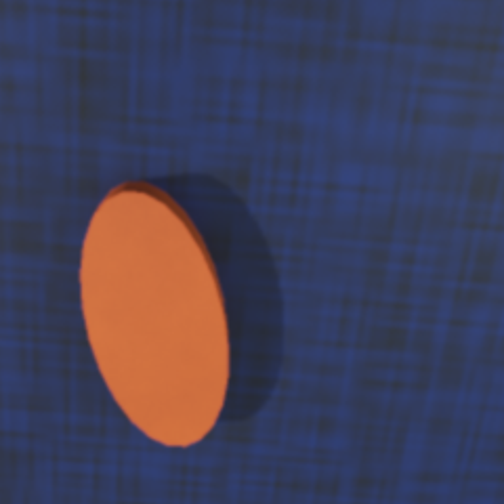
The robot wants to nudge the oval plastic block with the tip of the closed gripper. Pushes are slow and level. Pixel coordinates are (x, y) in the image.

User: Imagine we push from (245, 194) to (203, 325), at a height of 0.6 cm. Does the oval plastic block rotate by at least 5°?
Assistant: Yes
